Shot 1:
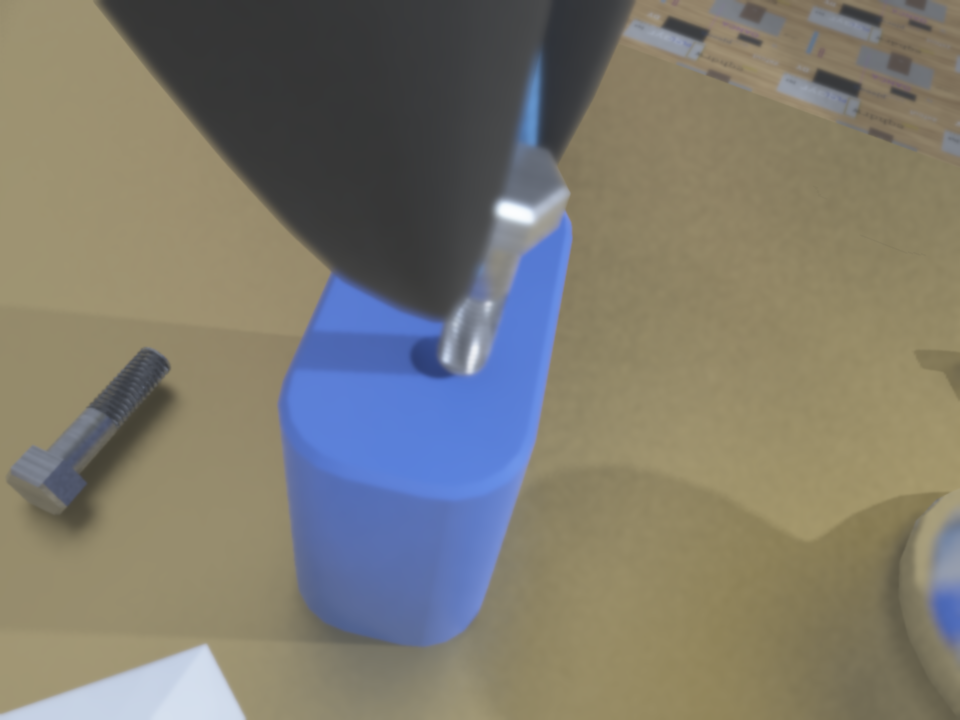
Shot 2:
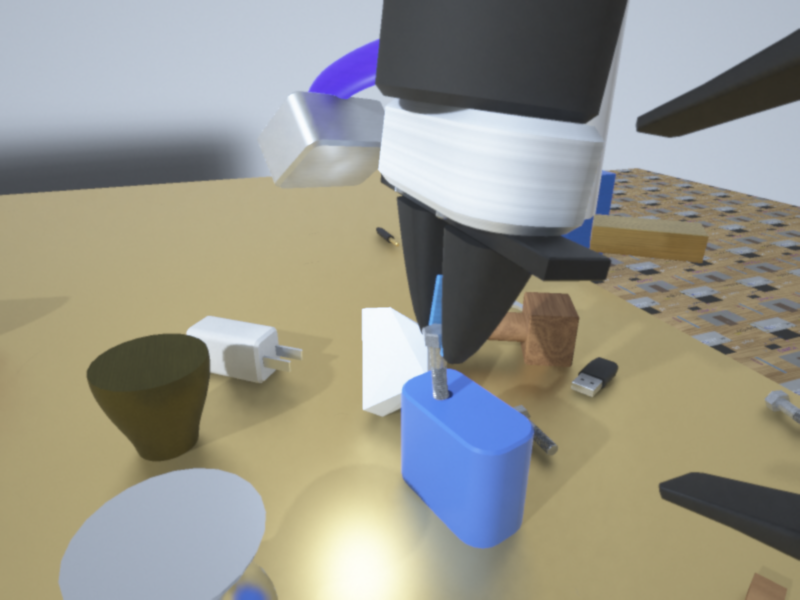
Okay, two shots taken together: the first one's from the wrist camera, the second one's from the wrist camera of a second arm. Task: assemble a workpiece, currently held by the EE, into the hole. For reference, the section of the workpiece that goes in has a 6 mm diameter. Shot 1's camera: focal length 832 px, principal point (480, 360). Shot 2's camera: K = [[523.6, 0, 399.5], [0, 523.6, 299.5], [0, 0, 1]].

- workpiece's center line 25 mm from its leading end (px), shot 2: (436, 338)
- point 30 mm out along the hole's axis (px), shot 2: (447, 324)
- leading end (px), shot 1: (462, 355)
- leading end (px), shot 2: (440, 396)
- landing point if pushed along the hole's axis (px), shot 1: (461, 357)
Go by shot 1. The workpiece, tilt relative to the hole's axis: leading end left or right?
left
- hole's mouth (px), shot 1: (437, 356)
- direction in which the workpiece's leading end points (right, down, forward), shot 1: [-0.17, 0.55, 0.82]
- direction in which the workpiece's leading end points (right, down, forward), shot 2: [0.09, 0.91, 0.39]
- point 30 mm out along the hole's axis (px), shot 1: (467, 144)
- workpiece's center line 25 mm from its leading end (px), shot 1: (504, 203)
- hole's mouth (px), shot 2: (445, 394)
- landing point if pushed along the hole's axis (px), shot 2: (440, 397)
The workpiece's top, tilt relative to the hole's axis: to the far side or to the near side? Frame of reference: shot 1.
near side
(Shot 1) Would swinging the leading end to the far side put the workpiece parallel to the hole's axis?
no
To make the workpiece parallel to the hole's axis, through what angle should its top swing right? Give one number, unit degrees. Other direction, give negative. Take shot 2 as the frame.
+5
